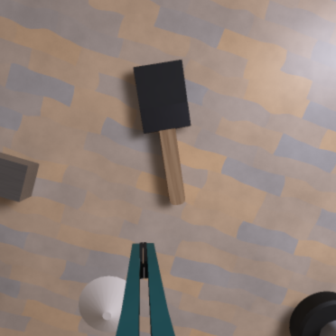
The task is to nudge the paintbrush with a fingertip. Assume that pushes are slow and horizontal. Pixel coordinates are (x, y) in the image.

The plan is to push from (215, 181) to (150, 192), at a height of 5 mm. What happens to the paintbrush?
It slides, and turns clockwise by about 25° (seen from above).
